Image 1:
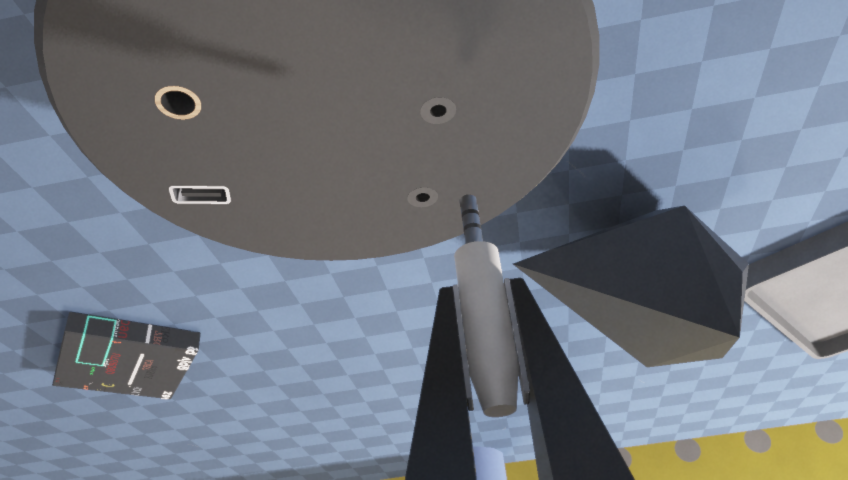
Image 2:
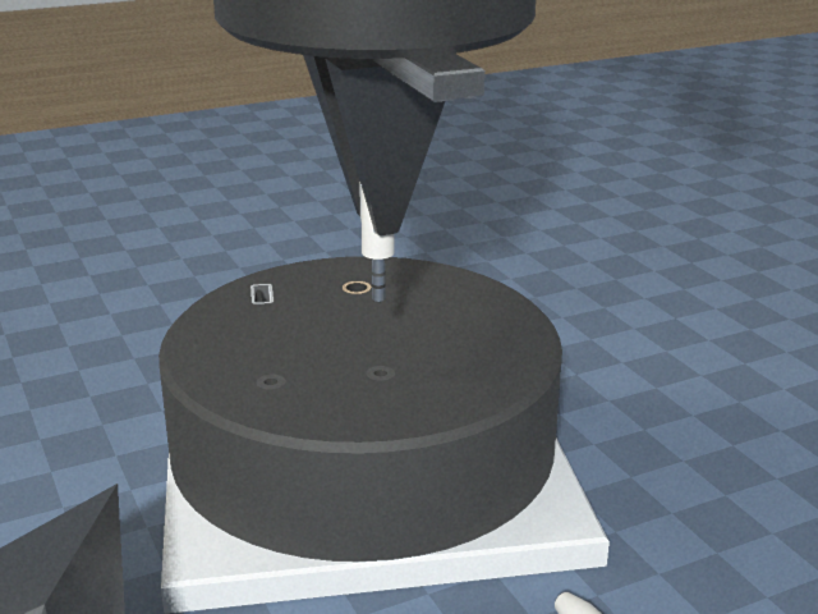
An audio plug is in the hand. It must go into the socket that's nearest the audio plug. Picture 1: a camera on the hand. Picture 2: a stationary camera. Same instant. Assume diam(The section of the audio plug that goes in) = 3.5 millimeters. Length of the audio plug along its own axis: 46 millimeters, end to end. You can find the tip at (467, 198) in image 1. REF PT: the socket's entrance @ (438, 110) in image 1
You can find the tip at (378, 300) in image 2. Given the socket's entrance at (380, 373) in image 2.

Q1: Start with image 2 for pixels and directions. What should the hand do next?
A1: Shift the audio plug 4 mm to the far side. Then push it straight in.

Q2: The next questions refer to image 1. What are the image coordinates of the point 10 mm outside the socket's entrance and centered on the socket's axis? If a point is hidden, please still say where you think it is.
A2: (442, 143)

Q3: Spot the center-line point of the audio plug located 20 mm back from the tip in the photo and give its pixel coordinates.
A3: (480, 280)

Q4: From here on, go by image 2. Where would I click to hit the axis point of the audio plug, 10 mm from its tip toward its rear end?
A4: (378, 266)

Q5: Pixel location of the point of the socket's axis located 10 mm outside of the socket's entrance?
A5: (380, 341)

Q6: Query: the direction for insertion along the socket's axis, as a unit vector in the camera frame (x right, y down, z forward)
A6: [0.00, 0.89, 0.45]

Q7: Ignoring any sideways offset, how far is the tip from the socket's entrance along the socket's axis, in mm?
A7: 25 mm

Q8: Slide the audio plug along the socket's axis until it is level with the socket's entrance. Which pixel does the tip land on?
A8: (379, 380)

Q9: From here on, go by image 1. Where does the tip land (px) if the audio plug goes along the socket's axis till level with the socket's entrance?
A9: (454, 114)
